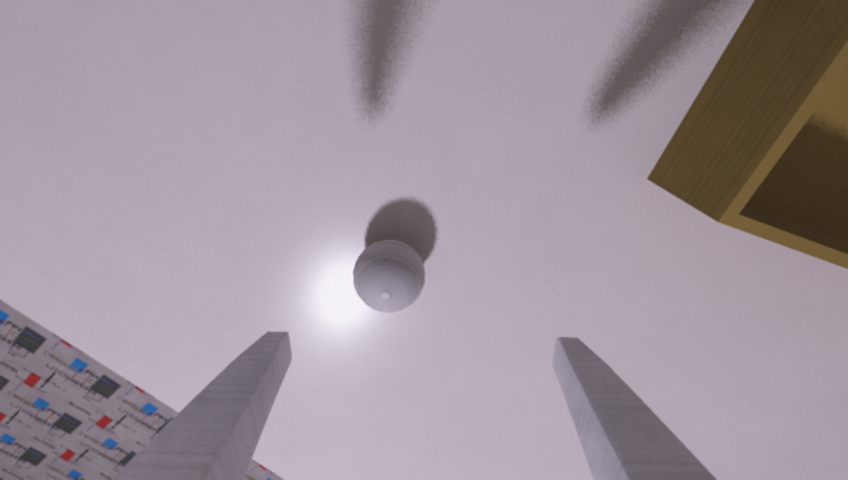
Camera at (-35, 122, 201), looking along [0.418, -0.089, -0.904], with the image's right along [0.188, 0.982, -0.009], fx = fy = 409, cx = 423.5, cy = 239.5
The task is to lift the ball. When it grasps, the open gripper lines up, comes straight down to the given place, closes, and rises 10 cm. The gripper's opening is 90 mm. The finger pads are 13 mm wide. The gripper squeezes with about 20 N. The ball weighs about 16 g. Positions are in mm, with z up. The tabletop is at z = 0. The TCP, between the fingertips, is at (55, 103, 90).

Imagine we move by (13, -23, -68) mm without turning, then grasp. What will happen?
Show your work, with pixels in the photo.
Open fingertips: (296, 282) and (473, 286)
Their height above the table: 22 mm
Way in: clear.
The fingers overlap it by 15 mm from their tips.
Width at the pads: 35 mm
Once gripped, the pads press on it about 10° from head-on.
Weight: about 16 g
Center of mass: (389, 276), 3 mm horizontally from the middle of where it's gripped
The pads can hold that.
Answer: It's held firmly, and lifts cleanly.
